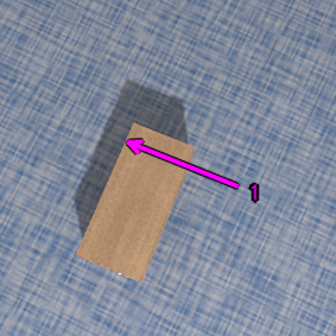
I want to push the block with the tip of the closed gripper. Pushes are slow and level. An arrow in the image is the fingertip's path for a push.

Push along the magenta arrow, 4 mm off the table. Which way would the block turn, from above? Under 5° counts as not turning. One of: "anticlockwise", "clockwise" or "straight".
anticlockwise
